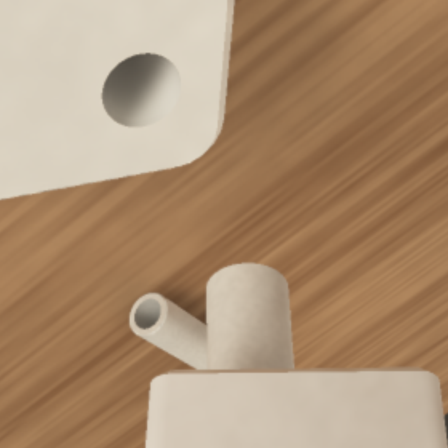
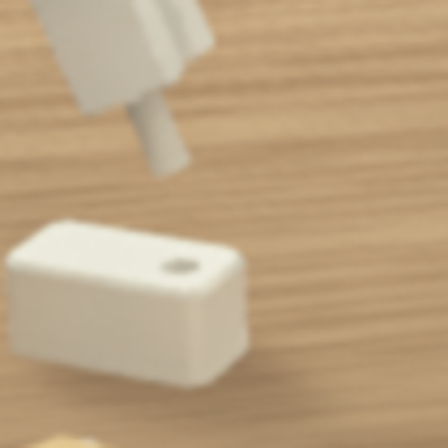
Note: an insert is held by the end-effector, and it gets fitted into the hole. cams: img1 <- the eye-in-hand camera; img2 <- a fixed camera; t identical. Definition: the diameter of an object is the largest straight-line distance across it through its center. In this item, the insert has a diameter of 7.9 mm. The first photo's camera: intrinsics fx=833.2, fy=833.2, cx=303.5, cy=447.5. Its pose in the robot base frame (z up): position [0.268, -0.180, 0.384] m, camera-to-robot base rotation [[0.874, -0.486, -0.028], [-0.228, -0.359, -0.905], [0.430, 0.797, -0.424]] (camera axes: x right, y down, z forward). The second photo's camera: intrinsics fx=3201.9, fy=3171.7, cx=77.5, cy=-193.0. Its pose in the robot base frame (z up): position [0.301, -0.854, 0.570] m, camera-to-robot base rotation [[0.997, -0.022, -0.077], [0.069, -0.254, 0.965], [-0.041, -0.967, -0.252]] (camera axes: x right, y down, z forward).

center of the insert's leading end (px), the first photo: (247, 290)
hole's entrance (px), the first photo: (142, 91)
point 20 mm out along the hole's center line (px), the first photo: (217, 224)
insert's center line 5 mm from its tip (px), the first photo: (249, 332)
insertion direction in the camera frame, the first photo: [-0.43, -0.80, 0.42]
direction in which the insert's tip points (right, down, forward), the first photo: [-0.07, -0.89, 0.46]
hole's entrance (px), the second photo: (179, 266)
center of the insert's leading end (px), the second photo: (172, 167)
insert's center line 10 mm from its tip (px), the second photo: (153, 123)
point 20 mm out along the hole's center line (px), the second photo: (176, 176)
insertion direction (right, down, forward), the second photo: [0.04, 0.97, 0.25]
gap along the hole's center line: 0.0240 m
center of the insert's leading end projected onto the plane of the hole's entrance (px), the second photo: (176, 277)
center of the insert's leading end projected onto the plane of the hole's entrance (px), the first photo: (158, 131)

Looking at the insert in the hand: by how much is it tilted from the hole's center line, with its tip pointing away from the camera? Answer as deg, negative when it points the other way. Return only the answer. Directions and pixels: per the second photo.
-6

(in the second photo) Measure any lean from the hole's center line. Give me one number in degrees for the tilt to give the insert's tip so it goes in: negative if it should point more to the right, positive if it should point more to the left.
+21°

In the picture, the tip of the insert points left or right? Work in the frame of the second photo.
right

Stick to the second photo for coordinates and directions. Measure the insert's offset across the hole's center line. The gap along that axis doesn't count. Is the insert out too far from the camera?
No

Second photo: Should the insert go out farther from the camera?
Yes

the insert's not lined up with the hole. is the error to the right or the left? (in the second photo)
to the left

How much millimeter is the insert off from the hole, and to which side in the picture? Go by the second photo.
0.8 mm to the left
